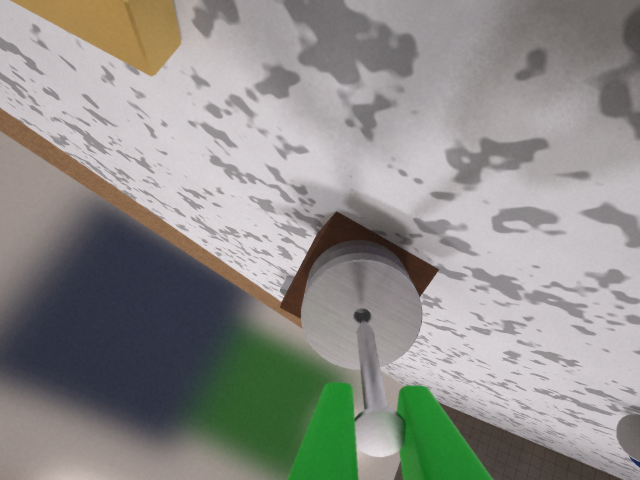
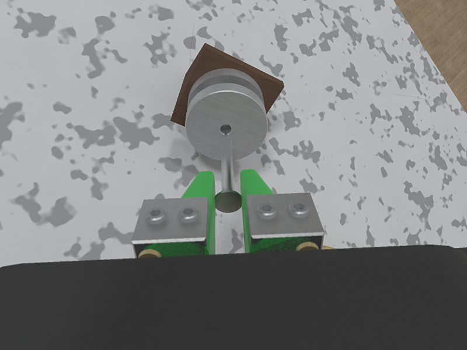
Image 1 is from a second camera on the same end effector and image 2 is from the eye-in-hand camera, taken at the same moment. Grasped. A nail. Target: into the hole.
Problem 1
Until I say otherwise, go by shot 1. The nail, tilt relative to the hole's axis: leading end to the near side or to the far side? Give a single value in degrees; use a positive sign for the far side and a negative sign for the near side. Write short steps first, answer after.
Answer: If it were straight, the nail would be seen about 28° from end-on
It's seen about 28° from end-on
Its back end leans 28 - 28 = 0°
Final answer: 0

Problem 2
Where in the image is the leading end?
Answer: (363, 320)

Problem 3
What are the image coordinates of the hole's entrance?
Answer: (362, 316)

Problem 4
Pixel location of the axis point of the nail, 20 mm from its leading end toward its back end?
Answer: (368, 359)

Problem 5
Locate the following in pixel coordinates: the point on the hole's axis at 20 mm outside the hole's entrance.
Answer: (367, 353)

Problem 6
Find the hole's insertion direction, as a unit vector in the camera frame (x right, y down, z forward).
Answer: [0.05, -0.26, 0.96]

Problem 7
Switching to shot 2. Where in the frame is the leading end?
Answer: (225, 132)

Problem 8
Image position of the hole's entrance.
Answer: (225, 129)

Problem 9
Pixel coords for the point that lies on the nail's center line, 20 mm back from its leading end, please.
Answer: (226, 160)

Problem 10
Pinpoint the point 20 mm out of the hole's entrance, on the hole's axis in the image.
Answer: (226, 156)

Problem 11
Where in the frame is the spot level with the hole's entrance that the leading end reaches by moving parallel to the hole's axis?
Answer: (225, 129)

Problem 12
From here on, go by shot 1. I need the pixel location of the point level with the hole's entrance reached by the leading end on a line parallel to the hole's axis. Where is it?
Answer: (362, 316)
